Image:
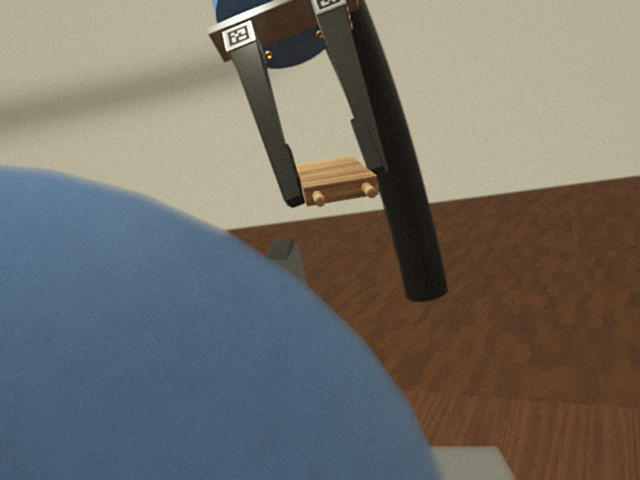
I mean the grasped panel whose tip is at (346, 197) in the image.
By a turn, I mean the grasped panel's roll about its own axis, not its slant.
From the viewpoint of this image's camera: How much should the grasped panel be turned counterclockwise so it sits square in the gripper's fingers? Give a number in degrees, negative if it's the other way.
12

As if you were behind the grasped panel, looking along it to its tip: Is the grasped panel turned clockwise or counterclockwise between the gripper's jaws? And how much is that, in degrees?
Counterclockwise, 12°

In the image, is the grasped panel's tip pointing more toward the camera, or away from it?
Toward

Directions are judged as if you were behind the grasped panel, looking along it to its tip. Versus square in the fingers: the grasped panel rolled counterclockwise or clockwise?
Counterclockwise
